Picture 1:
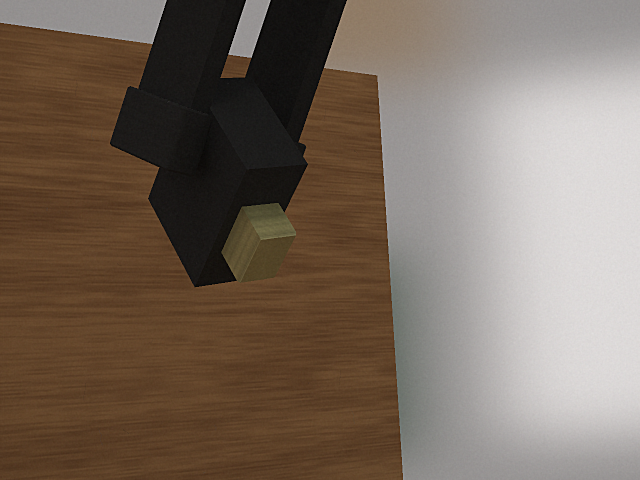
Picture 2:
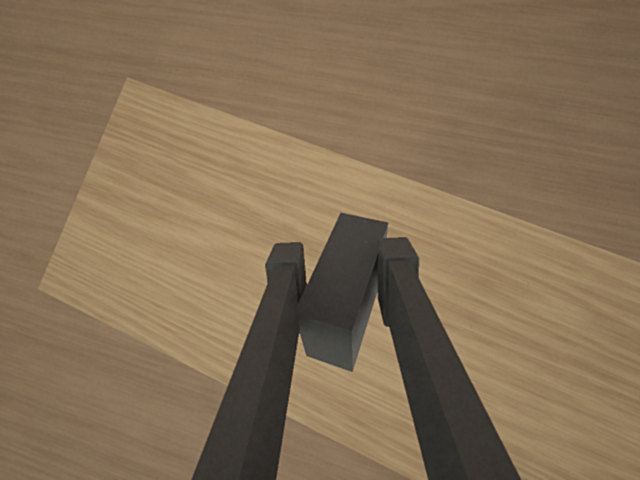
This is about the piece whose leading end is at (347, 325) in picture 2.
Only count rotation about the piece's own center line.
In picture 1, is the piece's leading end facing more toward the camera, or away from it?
Toward
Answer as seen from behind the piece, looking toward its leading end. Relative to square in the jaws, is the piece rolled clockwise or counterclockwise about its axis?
Clockwise
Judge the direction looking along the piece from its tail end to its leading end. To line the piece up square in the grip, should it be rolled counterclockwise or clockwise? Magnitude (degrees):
Counterclockwise, 20.5°
